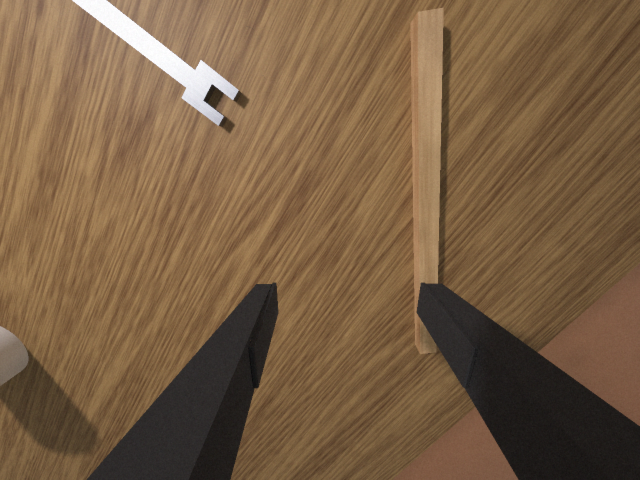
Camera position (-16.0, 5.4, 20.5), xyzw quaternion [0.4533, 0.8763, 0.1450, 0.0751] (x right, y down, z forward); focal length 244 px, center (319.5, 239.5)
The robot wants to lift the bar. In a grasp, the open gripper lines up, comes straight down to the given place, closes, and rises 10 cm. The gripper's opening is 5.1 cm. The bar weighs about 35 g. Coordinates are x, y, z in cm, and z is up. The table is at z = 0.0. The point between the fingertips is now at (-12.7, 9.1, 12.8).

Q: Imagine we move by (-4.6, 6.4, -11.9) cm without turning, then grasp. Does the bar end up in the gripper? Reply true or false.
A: true

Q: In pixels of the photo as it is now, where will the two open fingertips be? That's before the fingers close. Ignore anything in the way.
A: (396, 217) and (458, 217)

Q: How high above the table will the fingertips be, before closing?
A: 0.9 cm
